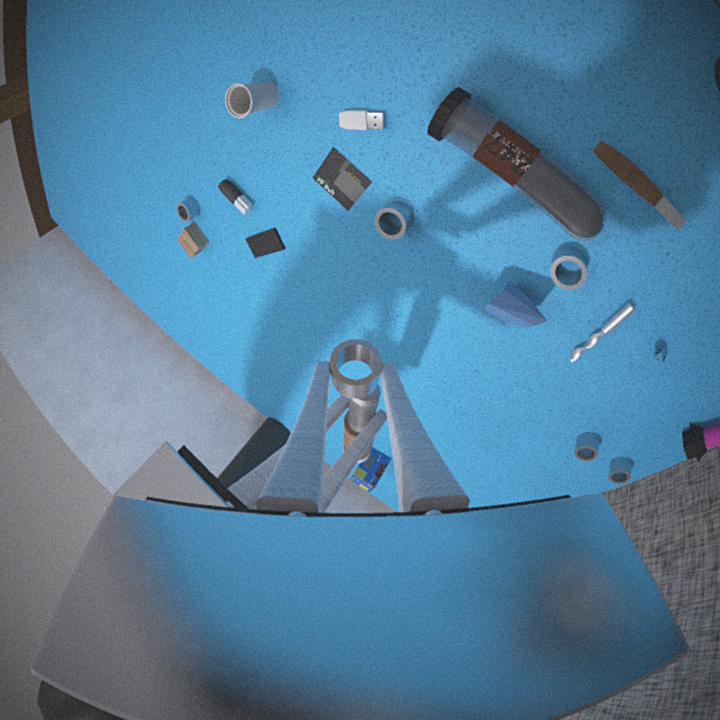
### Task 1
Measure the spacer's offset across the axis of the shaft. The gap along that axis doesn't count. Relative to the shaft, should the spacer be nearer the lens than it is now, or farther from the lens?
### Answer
Nearer

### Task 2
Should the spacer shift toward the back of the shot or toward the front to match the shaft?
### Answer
Toward the front

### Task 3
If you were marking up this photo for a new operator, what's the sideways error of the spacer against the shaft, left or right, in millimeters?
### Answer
Left, 6.2 mm
